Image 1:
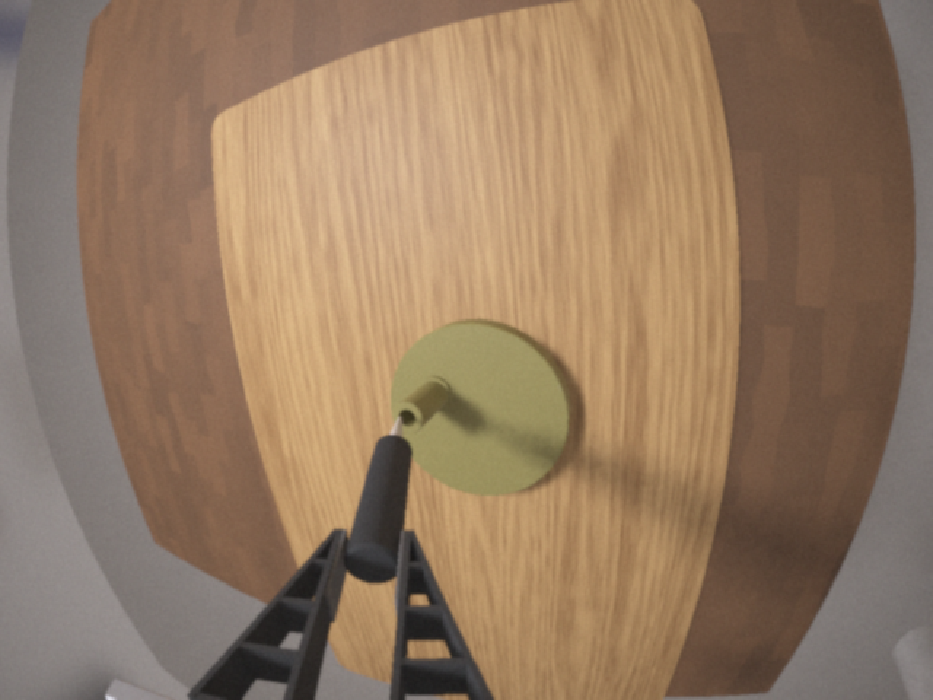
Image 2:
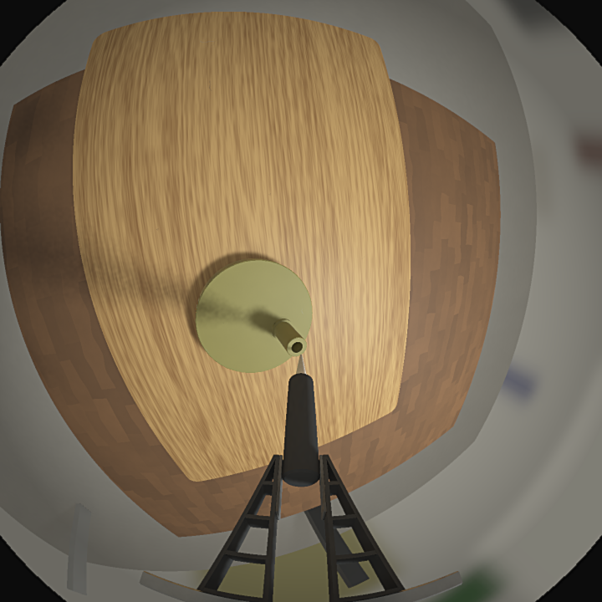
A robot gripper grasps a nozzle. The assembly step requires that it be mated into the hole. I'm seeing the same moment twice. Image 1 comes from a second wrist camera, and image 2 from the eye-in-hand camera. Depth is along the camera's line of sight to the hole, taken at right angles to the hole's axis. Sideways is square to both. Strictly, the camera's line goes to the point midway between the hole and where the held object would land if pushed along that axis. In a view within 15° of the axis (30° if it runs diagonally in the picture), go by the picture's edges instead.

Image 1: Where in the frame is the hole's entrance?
(407, 418)
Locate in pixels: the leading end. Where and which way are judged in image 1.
(399, 418)
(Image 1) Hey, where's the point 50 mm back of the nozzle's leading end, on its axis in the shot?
(389, 470)
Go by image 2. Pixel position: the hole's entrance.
(297, 347)
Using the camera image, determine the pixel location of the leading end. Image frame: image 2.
(300, 355)
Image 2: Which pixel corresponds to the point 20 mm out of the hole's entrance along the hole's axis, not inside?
(307, 359)
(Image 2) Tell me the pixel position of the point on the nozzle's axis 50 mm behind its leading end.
(300, 399)
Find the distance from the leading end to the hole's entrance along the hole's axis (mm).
8 mm
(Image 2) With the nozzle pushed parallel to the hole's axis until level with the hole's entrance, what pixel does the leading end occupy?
(297, 350)
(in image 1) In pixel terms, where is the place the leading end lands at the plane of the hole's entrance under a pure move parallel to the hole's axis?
(406, 412)
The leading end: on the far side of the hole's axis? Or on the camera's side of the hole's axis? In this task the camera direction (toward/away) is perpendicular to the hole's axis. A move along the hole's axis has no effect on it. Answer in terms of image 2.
Far side
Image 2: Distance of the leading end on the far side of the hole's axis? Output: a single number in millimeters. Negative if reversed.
3
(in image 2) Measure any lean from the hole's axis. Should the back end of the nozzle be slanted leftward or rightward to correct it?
It should be slanted rightward.
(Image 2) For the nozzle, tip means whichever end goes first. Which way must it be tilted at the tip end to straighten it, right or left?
left
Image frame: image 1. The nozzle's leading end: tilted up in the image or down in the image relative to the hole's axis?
Up
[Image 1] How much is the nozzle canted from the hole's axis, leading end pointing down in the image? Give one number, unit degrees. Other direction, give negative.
-15
